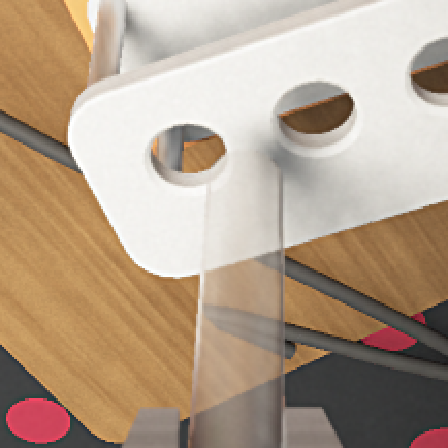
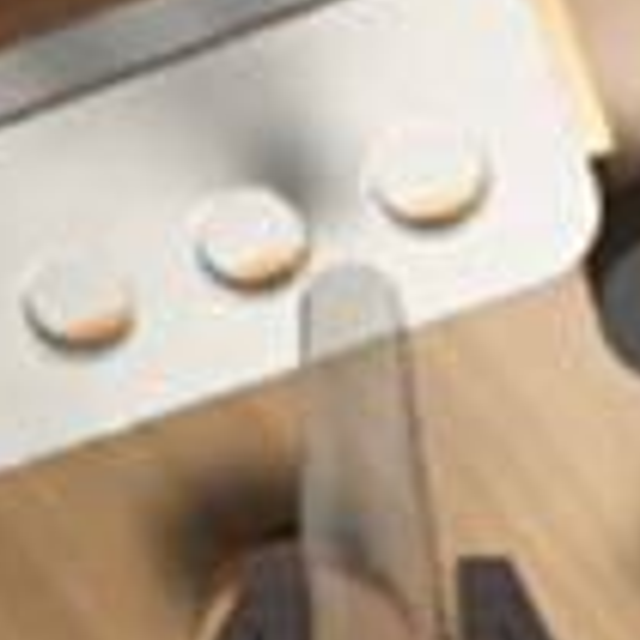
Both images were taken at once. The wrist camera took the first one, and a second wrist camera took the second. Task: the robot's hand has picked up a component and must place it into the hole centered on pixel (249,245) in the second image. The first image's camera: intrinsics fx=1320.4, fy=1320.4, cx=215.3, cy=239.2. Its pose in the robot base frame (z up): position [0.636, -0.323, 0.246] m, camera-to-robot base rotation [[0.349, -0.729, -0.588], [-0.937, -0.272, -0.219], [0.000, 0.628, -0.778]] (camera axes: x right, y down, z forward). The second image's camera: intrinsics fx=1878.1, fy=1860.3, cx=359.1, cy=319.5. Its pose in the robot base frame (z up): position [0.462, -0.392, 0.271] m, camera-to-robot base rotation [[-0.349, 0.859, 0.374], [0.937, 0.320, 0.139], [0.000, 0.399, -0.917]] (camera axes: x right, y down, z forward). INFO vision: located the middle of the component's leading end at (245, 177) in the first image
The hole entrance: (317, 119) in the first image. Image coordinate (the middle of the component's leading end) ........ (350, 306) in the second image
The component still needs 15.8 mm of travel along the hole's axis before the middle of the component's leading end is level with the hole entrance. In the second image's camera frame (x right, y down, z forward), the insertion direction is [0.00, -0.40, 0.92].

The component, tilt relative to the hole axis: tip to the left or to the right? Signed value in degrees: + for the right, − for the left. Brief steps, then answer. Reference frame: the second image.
Tip at (350, 306)
50 mm back along its center line: (371, 567)
If it were straight, that would be at (348, 553)
The difference has a component of 24.8 px to the right
At about 12.66 px/mm, that's 24.8 / 12.66 = 2.0 mm
Its rear end leans asin(2.0 / 50) = 2° that way, so its tip points to the left
Final answer: -2
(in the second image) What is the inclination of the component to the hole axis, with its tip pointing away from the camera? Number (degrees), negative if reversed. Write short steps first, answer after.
If it were straight, the component would be seen about 23° from end-on
It's seen about 25° from end-on
Its rear end leans 25 - 23 = 2° further from the camera, so its tip points nearer to the camera
Final answer: -2
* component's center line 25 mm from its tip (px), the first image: (241, 288)
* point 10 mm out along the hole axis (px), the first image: (321, 157)
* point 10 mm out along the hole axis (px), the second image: (244, 279)
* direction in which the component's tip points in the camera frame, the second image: [-0.04, -0.42, 0.91]
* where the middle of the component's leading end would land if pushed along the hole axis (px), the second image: (351, 251)
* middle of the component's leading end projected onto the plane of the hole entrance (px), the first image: (243, 116)
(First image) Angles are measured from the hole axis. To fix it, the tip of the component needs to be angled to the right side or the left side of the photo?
It needs to be angled to the left side.
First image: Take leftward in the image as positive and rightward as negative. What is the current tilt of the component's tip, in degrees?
-2°
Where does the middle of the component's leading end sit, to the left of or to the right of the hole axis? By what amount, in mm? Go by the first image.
11.2 mm left
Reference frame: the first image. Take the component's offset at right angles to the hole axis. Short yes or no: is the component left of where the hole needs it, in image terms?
Yes
